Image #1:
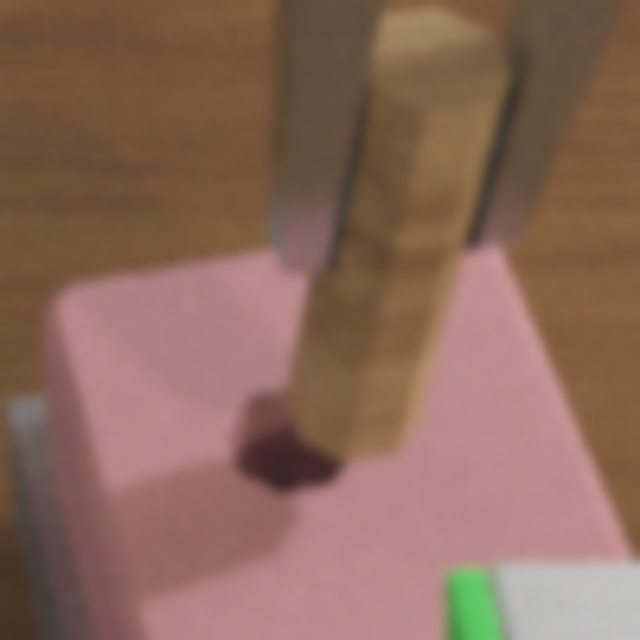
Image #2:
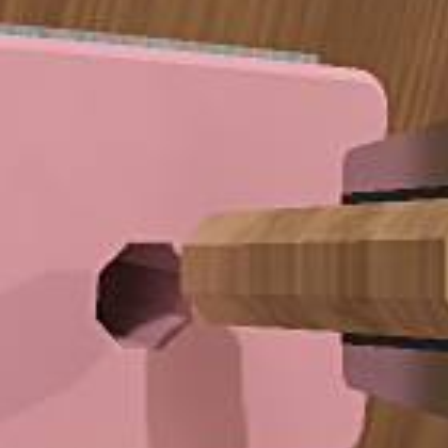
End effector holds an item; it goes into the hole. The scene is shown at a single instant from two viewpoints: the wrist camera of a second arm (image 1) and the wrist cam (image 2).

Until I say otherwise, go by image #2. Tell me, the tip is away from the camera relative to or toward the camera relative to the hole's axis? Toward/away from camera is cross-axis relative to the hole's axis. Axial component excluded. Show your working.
Image #2: tip at (229, 268), hole at (146, 296)
Image #1: tip at (351, 408), hole at (290, 439)
Let g be the gap along the axis, d the offset away from image #2's camera, and s the offset downward in image #2
s ≈ -5.3 mm
In image #2 it looks 8.6 mm out along the axis: 0.46 g + 0.89 d + 0.03 s = 8.6
In image #1 it looks 3.5 mm out along the axis: 0.6 g - 0.79 d - 0.13 s = 3.5
Solving: g = 10.5 mm, d = 4.4 mm
=> away
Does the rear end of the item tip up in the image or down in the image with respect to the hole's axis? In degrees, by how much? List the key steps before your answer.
Tip at (229, 268)
30 mm back along its center line: (379, 268)
If it were straight, that would be at (377, 296)
The difference has a component of 27.9 px up in the image
At about 10.1 px/mm, that's 27.9 / 10.1 = 2.8 mm
Its rear end leans asin(2.8 / 30) = 5° that way, so its tip points down in the image
=> up, 5°
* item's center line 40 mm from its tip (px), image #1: (416, 131)
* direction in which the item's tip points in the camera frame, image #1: [-0.08, 0.72, 0.69]
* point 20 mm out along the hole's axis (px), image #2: (228, 316)
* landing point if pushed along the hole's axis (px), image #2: (186, 260)
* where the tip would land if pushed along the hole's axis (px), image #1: (345, 471)
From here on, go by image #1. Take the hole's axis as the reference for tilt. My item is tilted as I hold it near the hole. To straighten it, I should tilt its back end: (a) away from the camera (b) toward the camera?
b
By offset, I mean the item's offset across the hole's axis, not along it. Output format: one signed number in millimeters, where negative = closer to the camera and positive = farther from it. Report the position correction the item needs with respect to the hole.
3.4
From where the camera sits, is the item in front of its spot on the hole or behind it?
in front
